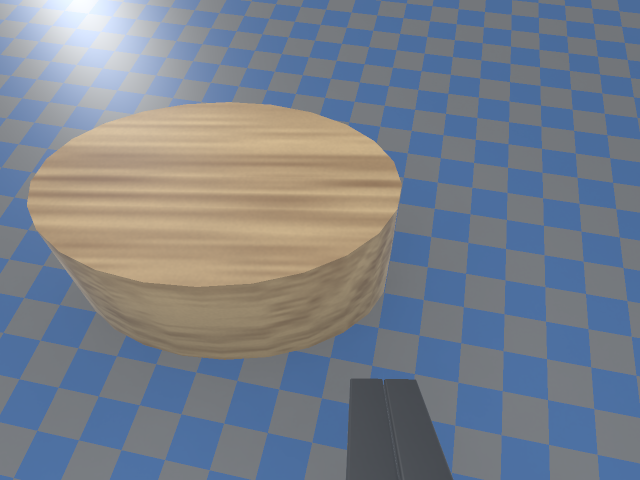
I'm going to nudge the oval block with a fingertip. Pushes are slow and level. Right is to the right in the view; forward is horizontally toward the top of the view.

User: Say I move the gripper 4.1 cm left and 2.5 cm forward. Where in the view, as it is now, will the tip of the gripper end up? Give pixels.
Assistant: (189, 302)

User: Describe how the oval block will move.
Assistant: It slides, and turns clockwise by about 20° (seen from above).
